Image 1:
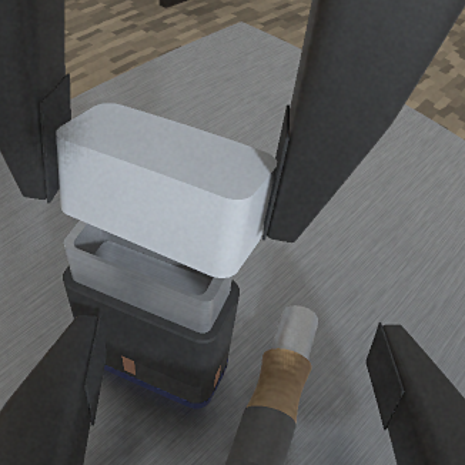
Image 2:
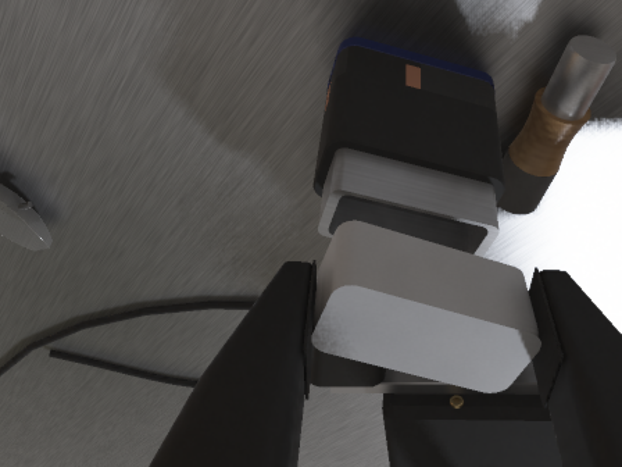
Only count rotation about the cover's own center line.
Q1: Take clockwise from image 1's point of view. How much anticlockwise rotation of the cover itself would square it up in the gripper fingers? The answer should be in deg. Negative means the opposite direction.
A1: 18

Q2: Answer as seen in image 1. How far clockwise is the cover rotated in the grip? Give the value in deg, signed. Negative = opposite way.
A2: 18

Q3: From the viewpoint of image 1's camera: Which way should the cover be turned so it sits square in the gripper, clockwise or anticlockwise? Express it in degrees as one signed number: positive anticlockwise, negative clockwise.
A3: 18
